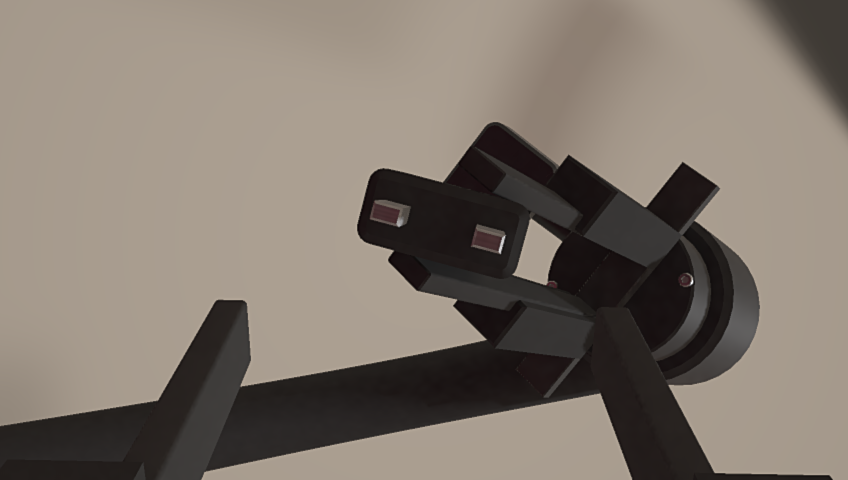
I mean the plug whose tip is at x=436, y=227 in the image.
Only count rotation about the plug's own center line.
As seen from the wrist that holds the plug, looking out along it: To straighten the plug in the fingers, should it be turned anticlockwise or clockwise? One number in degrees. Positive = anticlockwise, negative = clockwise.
22
